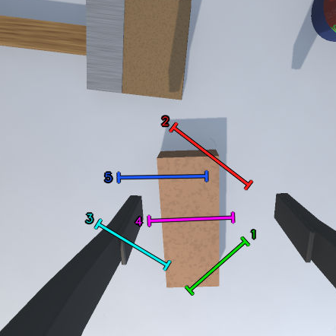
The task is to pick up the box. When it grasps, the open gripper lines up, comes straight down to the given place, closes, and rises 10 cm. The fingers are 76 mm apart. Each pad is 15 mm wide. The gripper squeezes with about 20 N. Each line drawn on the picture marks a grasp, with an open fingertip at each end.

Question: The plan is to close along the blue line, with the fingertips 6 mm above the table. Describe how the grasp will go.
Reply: A finger hits the box on the way in.
